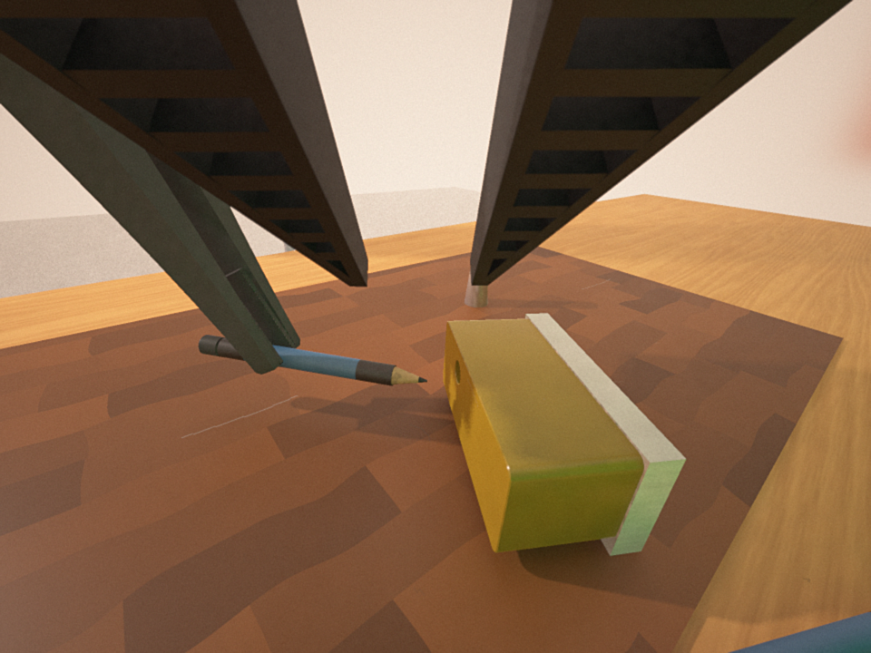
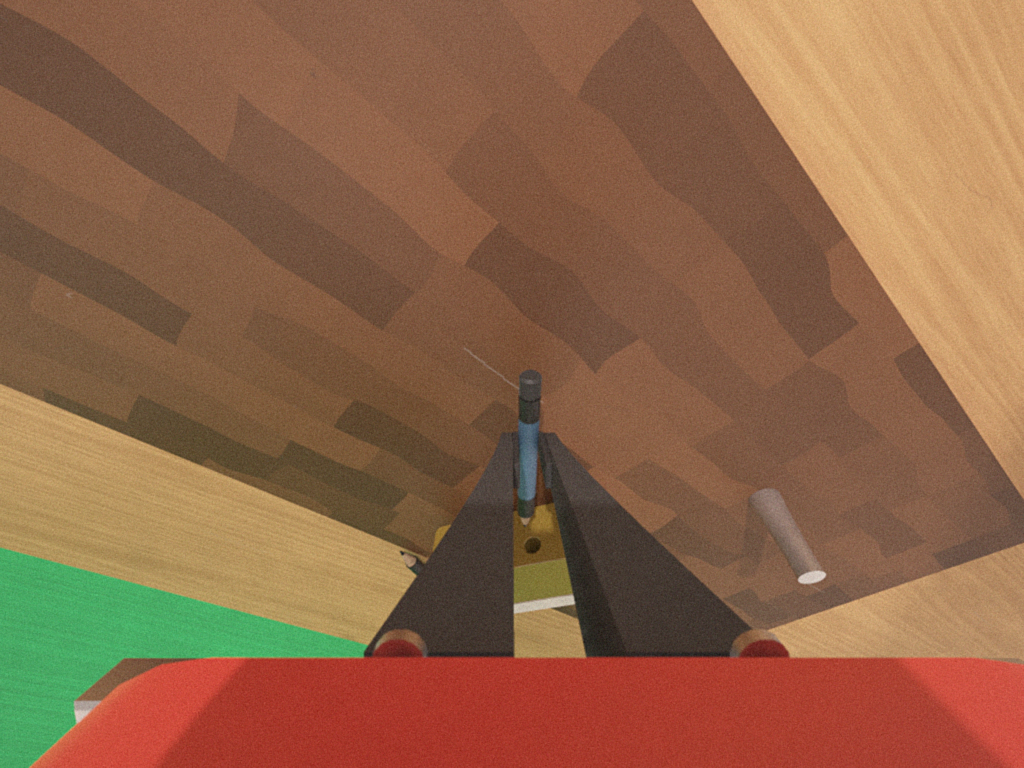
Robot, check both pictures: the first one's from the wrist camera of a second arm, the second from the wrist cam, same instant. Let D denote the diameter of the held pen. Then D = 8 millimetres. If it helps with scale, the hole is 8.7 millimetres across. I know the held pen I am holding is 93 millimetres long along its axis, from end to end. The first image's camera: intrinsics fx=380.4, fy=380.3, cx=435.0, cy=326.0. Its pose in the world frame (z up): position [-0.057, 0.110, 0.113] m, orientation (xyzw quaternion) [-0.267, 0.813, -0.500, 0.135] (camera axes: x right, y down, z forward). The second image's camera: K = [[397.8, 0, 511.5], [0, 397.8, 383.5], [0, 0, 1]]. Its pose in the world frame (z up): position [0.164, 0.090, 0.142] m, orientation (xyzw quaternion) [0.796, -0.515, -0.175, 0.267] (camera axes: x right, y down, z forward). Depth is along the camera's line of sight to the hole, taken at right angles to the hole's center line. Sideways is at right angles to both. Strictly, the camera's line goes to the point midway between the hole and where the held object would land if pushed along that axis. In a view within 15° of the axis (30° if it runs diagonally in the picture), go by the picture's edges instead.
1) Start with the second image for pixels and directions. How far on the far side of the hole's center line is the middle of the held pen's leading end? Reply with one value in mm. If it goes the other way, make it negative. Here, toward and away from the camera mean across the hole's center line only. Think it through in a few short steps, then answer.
The second image: leading end at (525, 526), hole at (532, 545)
The first image: leading end at (427, 381), hole at (457, 372)
Let g be the gap along the axis, d the offset away from the second image's camera, and s the offset to the right in the second image
s ≈ 1.5 mm
In the second image it looks 9.0 mm out along the axis: 0.57 g + 0.82 d - 0.01 s = 9.0
In the first image it looks 11.5 mm out along the axis: 0.98 g + 0.04 d + 0.21 s = 11.5
Solving: g = 11.3 mm, d = 3.1 mm
Answer: 3.1
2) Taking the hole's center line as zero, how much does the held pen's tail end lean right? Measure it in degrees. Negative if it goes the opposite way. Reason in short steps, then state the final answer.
Leading end at (525, 526)
50 mm back along its center line: (527, 458)
If it were straight, that would be at (487, 460)
The difference has a component of 35.8 px right
At about 2.42 px/mm, that's 35.8 / 2.42 = 14.8 mm
Its tail end leans asin(14.8 / 50) = 17° that way, so its leading end points left
Answer: 17
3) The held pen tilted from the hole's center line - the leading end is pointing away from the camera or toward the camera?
Away
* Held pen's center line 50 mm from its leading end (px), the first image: (302, 360)
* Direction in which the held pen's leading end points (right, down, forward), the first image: [0.98, 0.14, -0.13]
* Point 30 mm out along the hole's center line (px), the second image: (512, 510)
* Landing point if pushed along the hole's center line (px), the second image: (532, 538)
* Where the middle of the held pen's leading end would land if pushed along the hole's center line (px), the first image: (456, 379)
